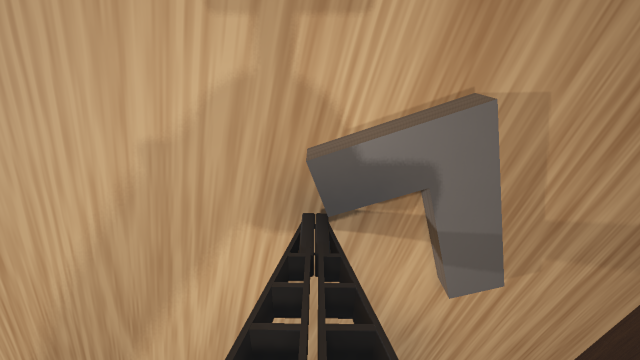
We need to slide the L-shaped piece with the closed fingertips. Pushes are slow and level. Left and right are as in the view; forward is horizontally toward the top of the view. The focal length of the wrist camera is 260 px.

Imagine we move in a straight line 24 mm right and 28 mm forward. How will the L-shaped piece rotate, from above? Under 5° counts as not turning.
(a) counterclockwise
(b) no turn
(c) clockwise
c

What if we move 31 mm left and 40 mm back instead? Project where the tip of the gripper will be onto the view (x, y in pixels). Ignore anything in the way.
(259, 282)
